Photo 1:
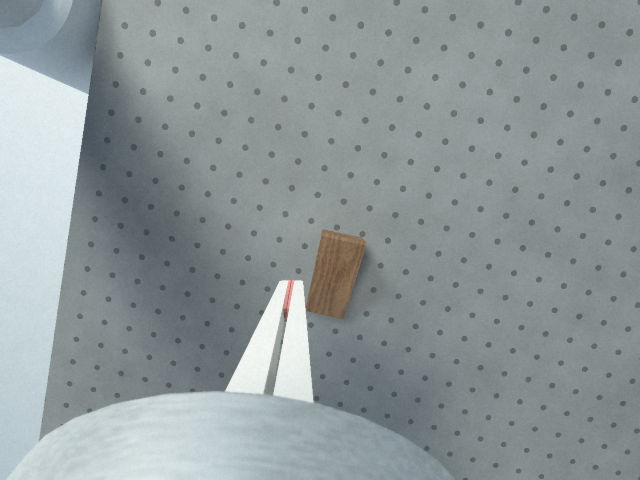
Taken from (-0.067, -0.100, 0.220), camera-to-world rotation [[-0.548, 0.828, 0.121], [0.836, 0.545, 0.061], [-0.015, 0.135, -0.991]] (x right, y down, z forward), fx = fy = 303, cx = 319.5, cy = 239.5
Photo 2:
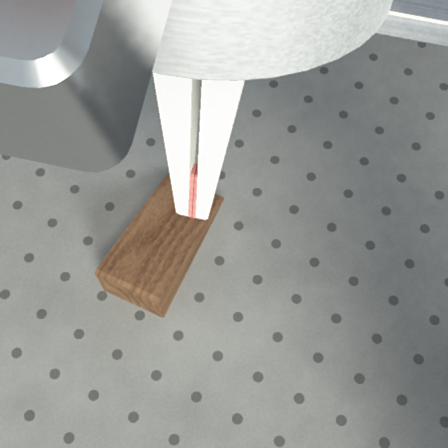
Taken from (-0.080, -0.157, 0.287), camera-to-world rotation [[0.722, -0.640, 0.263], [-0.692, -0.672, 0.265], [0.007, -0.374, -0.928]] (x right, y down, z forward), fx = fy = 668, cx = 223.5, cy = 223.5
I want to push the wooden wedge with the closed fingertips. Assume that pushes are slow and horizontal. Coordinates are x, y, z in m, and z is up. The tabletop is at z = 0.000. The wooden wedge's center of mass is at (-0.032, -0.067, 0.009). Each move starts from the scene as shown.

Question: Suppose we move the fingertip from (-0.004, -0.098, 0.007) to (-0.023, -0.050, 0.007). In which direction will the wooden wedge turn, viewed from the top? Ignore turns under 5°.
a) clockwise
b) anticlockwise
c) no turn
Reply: b

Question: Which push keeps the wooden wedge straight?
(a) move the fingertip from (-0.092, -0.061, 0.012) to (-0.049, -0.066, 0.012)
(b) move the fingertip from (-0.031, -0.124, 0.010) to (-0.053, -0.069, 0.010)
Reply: (a)

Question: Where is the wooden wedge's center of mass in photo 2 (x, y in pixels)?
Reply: (155, 253)

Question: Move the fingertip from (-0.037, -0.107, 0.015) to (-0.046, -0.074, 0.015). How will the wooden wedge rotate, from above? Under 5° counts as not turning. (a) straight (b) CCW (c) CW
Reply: c

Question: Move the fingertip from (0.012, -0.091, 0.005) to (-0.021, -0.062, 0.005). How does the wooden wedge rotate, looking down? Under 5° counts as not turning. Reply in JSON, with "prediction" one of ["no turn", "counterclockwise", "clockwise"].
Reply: {"prediction": "counterclockwise"}

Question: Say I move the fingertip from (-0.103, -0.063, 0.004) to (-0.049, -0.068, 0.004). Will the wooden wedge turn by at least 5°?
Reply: No.

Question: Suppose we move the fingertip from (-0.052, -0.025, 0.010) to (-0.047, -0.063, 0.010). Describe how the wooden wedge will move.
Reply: It slides, and turns counterclockwise by about 15° (seen from above).

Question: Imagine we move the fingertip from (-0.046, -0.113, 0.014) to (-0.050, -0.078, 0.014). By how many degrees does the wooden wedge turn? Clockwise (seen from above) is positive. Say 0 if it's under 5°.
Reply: 23

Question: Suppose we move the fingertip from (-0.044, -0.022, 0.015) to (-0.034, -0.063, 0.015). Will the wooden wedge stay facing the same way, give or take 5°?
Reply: Yes
